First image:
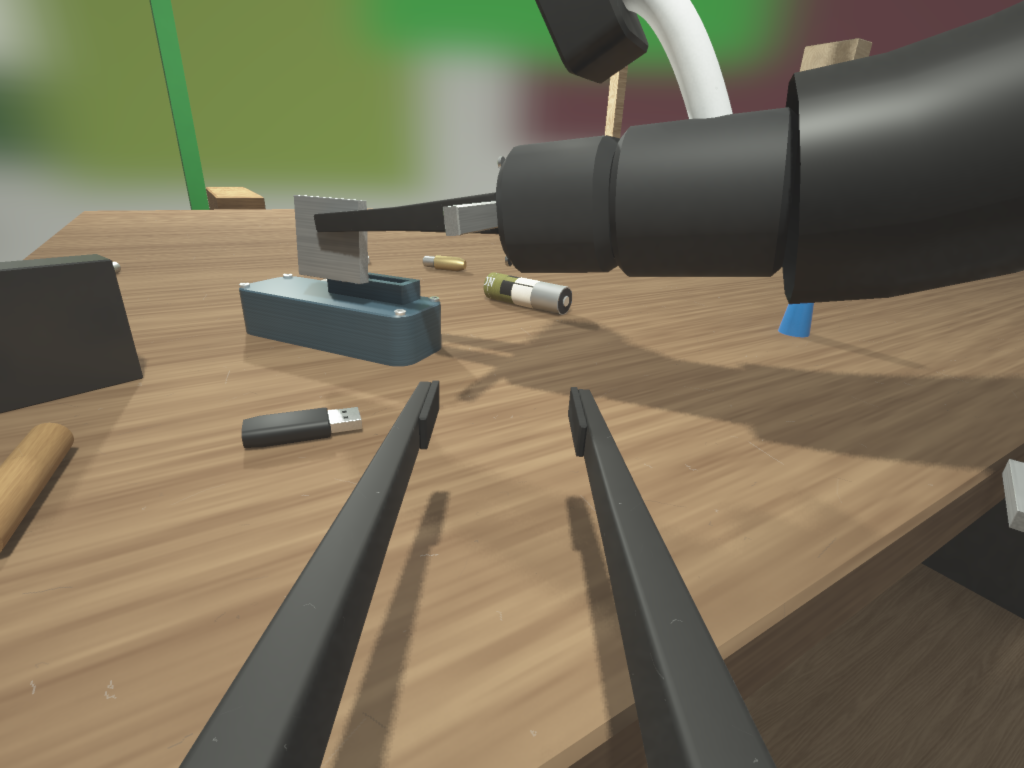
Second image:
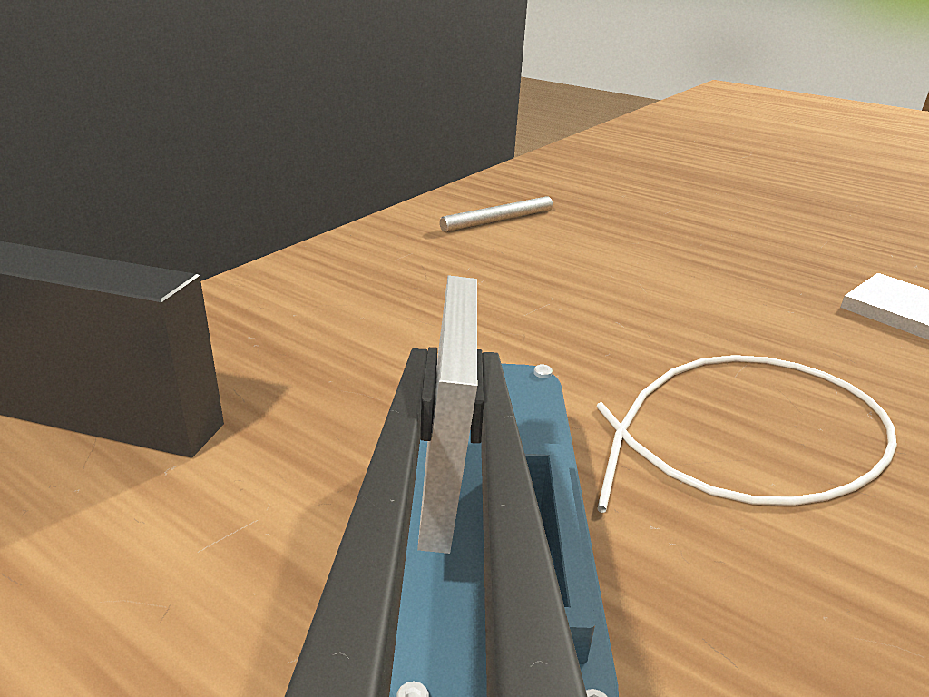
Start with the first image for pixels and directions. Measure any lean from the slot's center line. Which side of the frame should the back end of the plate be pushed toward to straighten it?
Left
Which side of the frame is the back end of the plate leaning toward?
Right
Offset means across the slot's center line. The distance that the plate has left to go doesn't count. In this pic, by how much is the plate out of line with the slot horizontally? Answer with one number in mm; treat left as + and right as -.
+21.3 mm
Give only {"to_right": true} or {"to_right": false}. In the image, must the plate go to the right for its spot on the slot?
{"to_right": true}
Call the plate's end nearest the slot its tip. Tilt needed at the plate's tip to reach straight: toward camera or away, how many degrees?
Away, 3°
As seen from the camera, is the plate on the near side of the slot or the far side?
near
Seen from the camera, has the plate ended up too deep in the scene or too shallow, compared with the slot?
Too shallow
